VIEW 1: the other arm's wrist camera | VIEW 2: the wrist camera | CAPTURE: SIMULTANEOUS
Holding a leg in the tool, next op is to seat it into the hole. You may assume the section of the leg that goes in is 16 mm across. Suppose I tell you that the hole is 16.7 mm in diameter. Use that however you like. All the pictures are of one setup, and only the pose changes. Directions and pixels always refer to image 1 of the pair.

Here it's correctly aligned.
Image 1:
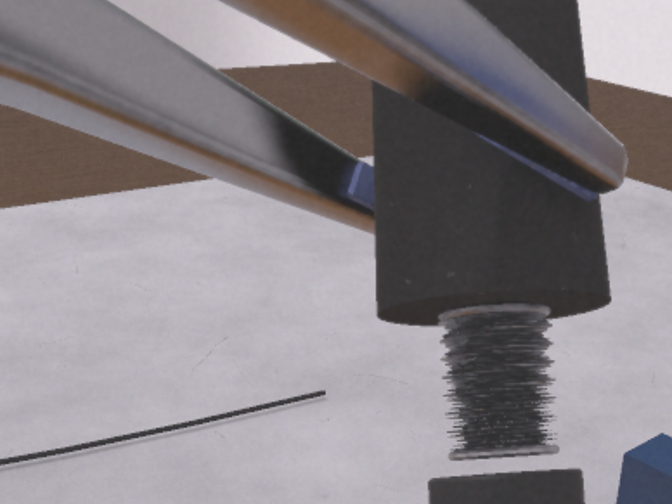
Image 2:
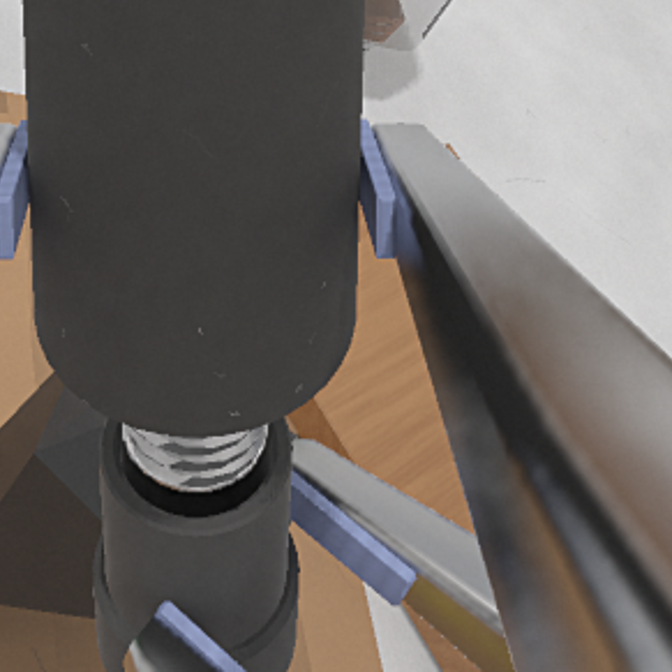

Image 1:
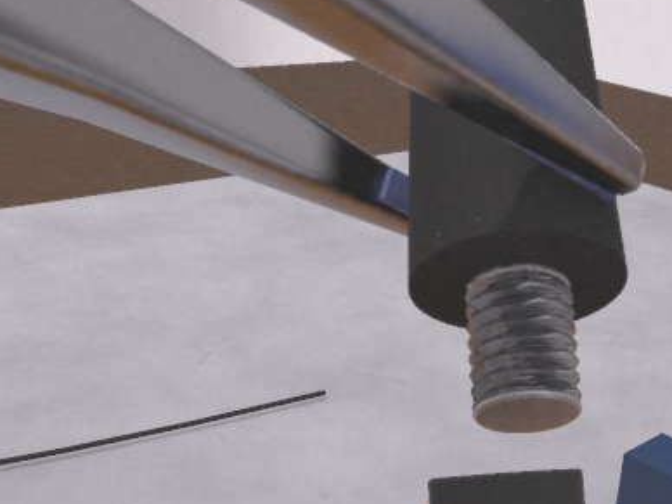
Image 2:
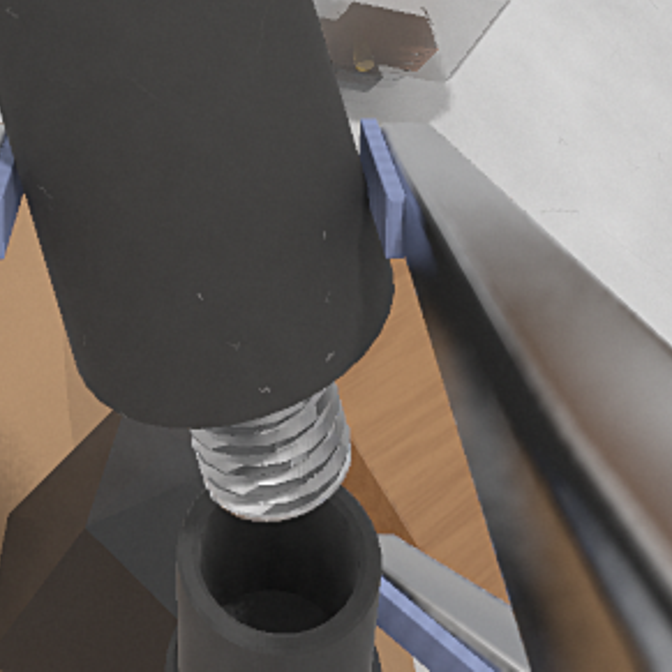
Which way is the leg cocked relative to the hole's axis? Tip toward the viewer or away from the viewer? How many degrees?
17.6 deg toward
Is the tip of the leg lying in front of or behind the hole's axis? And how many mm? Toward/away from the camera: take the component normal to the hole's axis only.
2.6 mm behind
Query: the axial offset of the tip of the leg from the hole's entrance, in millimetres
7.7

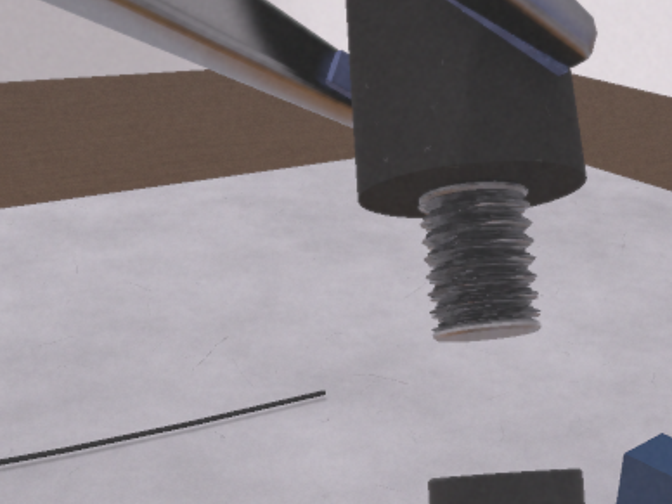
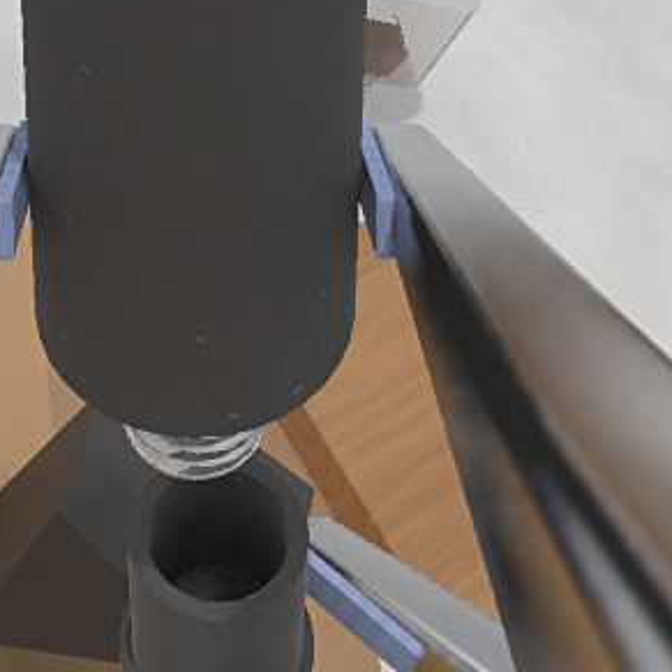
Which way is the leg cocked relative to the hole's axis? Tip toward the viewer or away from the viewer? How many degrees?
1.6 deg away
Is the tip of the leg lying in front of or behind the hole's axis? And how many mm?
2.3 mm behind
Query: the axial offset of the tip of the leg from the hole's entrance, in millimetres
19.4

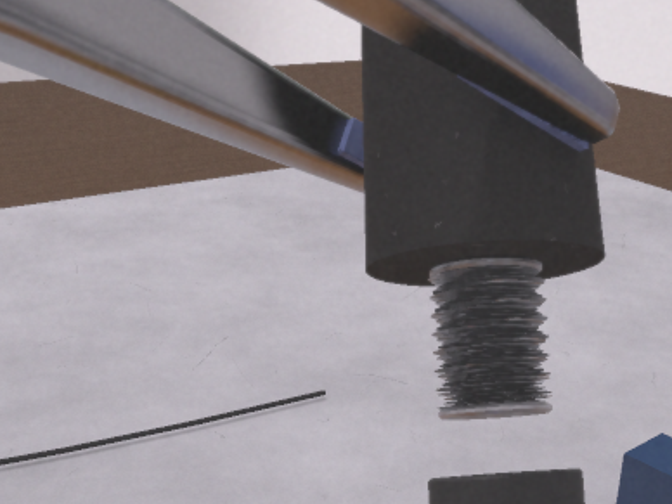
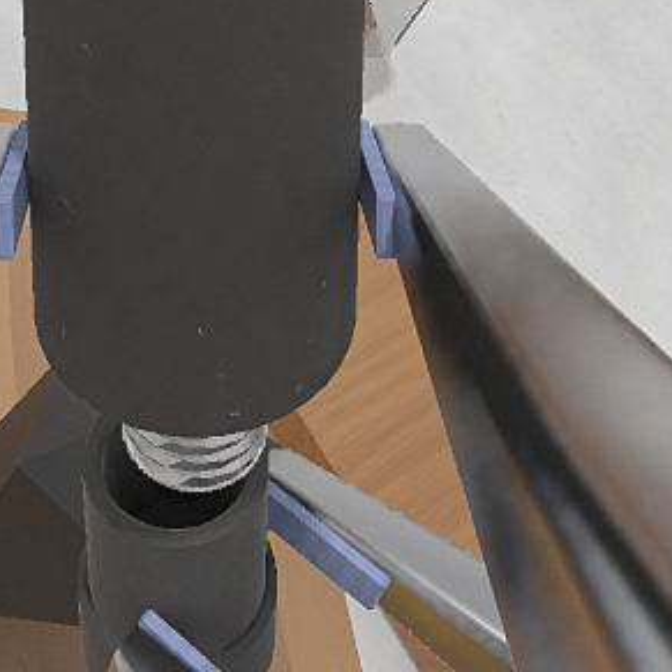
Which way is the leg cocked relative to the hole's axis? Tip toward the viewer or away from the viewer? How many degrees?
0.0 deg
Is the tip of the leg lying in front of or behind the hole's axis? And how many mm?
3.3 mm in front
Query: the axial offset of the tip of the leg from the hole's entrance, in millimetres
7.8

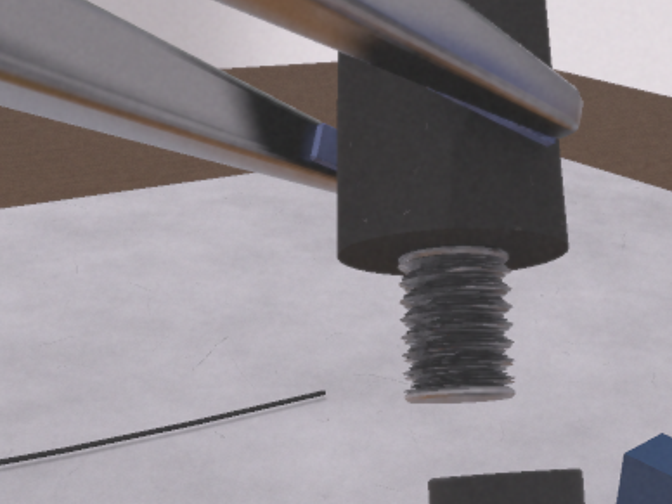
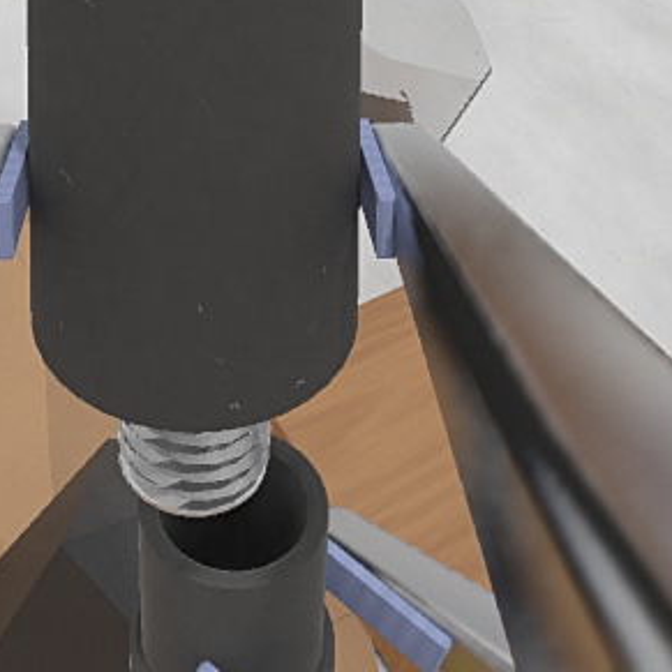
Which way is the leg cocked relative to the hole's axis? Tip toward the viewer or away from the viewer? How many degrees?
0.4 deg toward
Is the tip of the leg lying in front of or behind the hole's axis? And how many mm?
1.5 mm behind
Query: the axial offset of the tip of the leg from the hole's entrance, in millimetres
10.6
